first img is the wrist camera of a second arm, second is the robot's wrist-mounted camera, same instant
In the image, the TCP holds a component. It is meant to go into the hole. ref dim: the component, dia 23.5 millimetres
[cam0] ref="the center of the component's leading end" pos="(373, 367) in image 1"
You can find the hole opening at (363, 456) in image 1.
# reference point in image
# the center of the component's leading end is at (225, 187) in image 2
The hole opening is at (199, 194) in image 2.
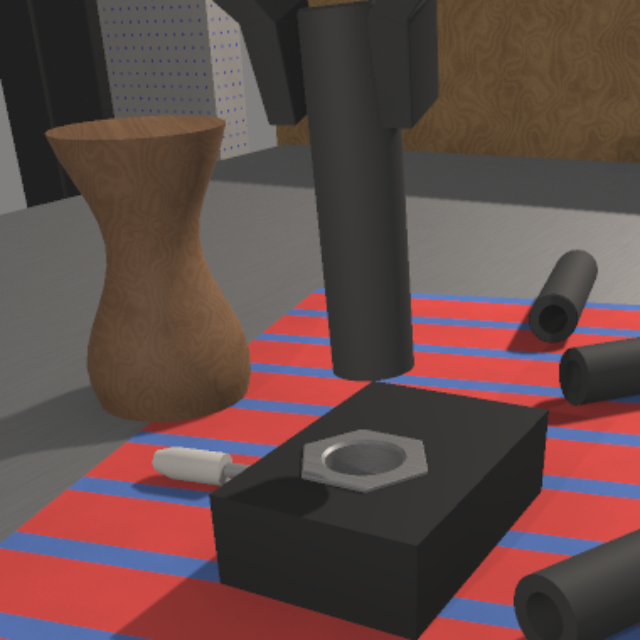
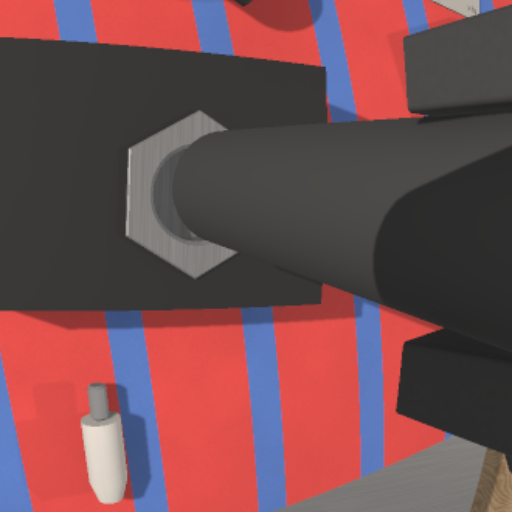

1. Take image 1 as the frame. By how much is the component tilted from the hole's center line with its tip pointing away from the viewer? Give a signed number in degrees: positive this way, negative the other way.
-1
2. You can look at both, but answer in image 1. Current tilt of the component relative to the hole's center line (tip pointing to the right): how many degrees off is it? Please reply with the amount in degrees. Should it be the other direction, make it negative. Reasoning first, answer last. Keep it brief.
Tip at (373, 367)
50 mm back along its center line: (359, 179)
If it were straight, that would be at (370, 179)
The difference has a component of 11.1 px to the left
At about 3.86 px/mm, that's 11.1 / 3.86 = 2.9 mm
Its tail end leans asin(2.9 / 50) = 3° that way, so its tip points to the right
Answer: 3
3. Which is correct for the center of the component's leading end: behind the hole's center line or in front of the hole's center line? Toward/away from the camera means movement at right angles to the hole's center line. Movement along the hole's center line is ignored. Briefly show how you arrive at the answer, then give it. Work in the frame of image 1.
Image 1: tip at (373, 367), hole at (363, 456)
Image 2: tip at (225, 187), hole at (199, 194)
Let g be the gap along the axis, d the offset away from image 1's camera, and s the offset to the right in image 1
s ≈ 3.4 mm
In image 1 it looks 25.3 mm out along the axis: 0.91 g + 0.42 d = 25.3
In image 2 it looks 5.4 mm out along the axis: 0.36 g - 0.83 d - 0.43 s = 5.4
Solving: g = 26.3 mm, d = 3.2 mm
Answer: Behind
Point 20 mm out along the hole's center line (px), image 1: (362, 393)
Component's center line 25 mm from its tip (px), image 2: (283, 195)
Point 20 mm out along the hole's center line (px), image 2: (231, 194)
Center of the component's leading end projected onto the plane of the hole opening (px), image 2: (182, 188)
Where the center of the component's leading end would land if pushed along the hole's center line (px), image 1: (375, 451)
